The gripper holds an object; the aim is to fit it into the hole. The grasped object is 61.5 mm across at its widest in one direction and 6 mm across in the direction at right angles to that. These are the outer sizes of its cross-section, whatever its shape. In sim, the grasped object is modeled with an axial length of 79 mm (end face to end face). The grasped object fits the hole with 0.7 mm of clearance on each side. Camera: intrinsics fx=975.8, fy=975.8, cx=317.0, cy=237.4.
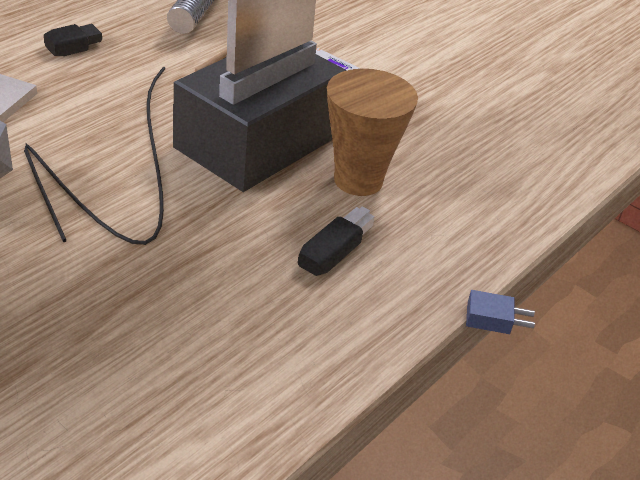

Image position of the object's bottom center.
[270, 54]
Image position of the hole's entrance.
[270, 59]
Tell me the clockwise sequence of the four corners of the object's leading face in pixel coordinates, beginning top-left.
[226, 70], [304, 36], [312, 40], [234, 74]
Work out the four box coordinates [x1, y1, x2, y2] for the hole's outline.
[224, 38, 312, 81]
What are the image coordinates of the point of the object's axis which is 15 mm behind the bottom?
[272, 29]
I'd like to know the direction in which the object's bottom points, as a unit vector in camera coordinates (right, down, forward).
[-0.08, 0.78, 0.62]
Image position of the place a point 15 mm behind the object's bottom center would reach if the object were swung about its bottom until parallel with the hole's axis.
[272, 30]
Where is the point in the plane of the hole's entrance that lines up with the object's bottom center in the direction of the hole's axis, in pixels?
[270, 58]
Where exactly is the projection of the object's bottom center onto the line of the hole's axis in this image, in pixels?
[270, 54]
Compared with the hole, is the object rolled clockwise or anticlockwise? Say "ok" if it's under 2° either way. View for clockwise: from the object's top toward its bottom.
ok
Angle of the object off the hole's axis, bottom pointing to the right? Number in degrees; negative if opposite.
+1
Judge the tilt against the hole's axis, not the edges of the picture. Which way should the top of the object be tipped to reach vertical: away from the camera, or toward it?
toward
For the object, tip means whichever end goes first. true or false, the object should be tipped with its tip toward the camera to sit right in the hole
false
